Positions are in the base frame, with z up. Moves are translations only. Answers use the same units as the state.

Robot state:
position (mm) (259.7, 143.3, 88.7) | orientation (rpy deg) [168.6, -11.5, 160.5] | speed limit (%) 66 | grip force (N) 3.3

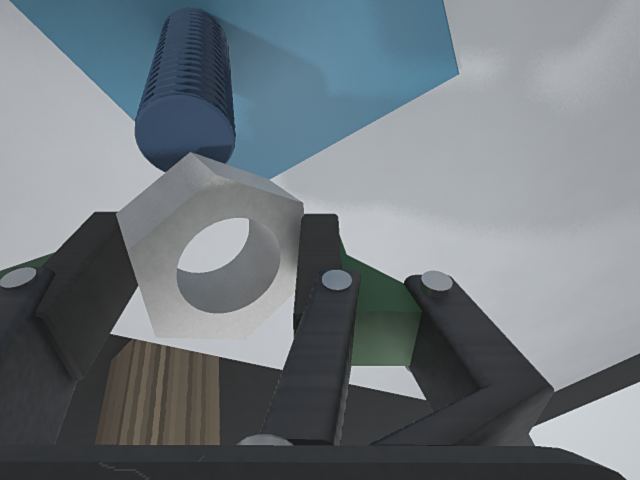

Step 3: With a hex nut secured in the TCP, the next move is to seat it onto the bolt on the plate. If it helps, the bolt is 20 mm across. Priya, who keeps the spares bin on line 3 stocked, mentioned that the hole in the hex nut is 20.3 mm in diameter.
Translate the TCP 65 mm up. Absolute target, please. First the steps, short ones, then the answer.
Now at (259.7, 143.3, 88.7)
Move by (0.0, 0.0, 65.0)
x: 259.7 + 0.0 = 259.7
y: 143.3 + 0.0 = 143.3
z: 88.7 + 65.0 = 153.7
Answer: (259.7, 143.3, 153.7)
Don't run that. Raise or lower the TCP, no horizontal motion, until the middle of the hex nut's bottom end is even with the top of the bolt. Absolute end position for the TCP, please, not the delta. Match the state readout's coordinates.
(259.7, 143.3, 80.7)
